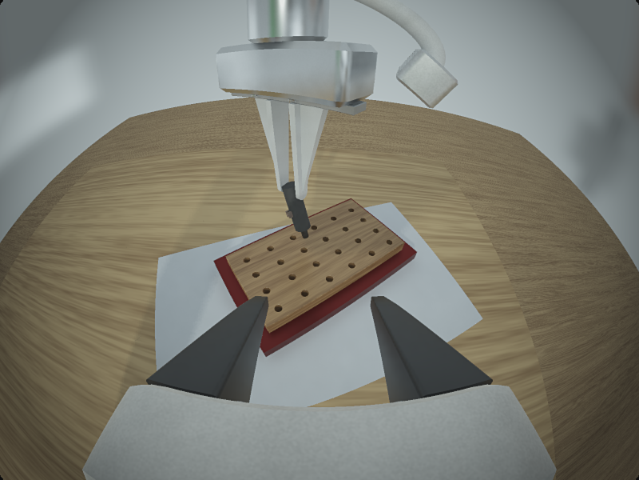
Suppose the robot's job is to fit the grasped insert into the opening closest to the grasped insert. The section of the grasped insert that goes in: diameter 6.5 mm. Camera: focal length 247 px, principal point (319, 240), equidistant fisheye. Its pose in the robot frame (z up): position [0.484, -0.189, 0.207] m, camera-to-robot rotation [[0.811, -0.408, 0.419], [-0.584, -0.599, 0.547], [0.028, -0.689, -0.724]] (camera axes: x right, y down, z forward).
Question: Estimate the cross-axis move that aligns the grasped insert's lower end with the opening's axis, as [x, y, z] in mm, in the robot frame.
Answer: [-2.5, -0.1, 0.0]
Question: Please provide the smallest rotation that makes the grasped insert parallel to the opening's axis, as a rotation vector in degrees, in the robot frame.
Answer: [16, 5, 0]
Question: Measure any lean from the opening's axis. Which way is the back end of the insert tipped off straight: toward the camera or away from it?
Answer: The back end is tipped away from the camera.
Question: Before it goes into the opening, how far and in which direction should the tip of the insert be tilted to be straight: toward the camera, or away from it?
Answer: 11.1° away from the camera
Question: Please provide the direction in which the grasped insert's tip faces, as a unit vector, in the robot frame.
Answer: [0.09, -0.28, -0.95]
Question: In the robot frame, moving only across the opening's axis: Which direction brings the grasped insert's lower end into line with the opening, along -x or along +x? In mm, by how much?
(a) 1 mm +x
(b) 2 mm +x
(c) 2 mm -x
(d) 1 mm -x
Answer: c
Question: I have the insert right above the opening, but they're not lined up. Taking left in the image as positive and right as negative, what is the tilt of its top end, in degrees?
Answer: 13.3°
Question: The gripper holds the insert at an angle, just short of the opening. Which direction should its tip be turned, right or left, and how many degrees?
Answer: Left, 13.3 degrees
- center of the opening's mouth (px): (304, 250)
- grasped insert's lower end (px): (305, 236)
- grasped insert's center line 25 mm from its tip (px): (299, 215)
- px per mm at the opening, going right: 1.0
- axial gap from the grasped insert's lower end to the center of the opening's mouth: 18 mm
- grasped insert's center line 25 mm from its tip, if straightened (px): (305, 217)
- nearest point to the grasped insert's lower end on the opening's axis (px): (303, 237)
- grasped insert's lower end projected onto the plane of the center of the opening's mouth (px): (306, 249)
